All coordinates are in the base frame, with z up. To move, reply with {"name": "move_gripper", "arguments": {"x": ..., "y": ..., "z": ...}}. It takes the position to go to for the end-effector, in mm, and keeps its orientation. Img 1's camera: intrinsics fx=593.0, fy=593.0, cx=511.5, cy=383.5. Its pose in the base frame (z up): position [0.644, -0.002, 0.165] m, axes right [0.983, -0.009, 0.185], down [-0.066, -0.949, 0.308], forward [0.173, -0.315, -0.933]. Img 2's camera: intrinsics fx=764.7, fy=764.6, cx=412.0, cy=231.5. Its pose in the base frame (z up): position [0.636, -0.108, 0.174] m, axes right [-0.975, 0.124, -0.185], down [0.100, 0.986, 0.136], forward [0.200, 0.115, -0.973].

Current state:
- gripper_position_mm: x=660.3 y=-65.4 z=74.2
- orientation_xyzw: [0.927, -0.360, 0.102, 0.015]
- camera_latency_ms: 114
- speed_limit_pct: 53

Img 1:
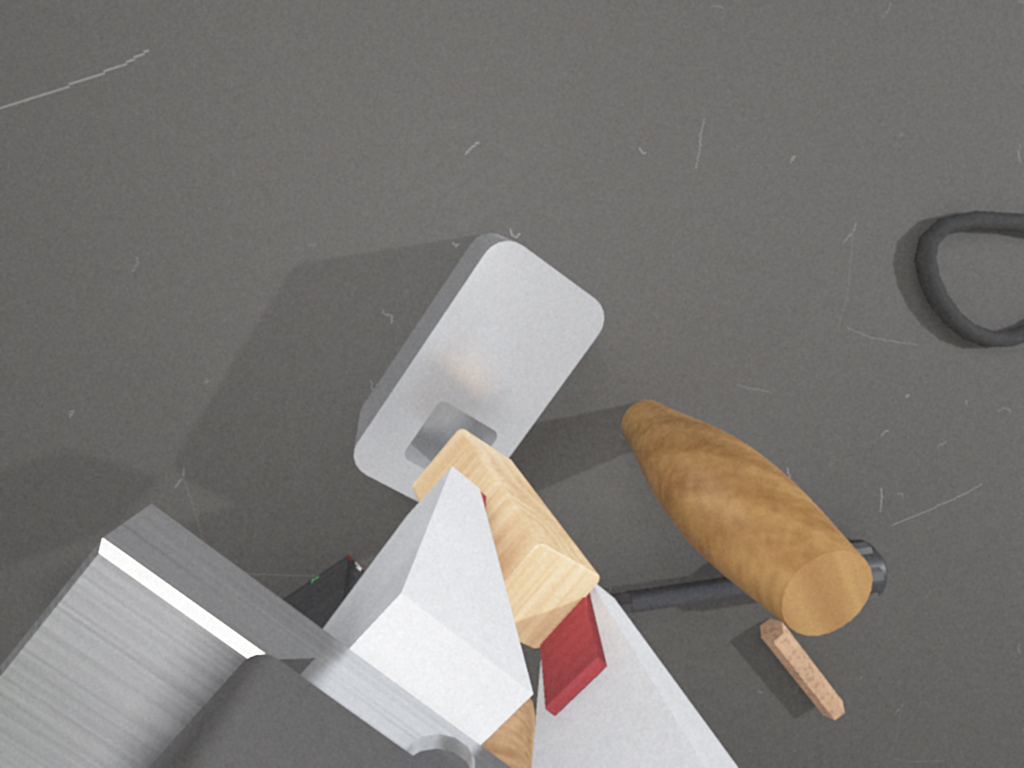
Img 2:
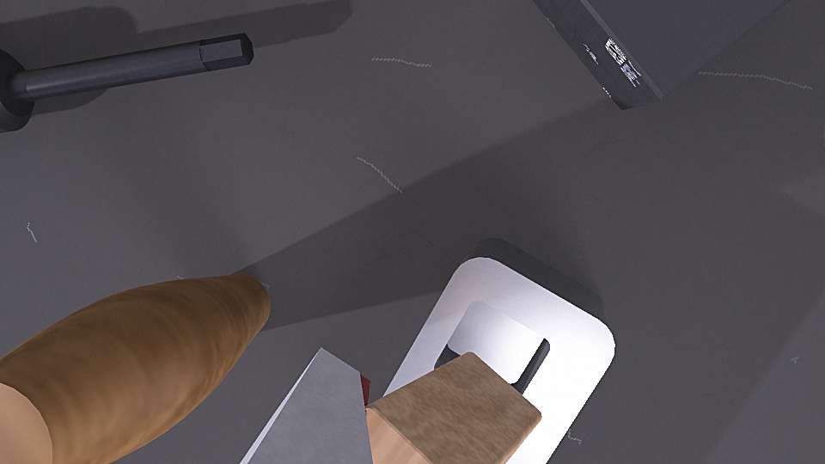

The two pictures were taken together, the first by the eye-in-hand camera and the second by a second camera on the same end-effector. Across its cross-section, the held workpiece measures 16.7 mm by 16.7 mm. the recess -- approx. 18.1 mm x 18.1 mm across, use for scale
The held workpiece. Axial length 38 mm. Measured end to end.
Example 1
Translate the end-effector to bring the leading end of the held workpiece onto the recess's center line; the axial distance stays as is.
{"name": "move_gripper", "arguments": {"x": 659.7, "y": -68.7, "z": 74.2}}
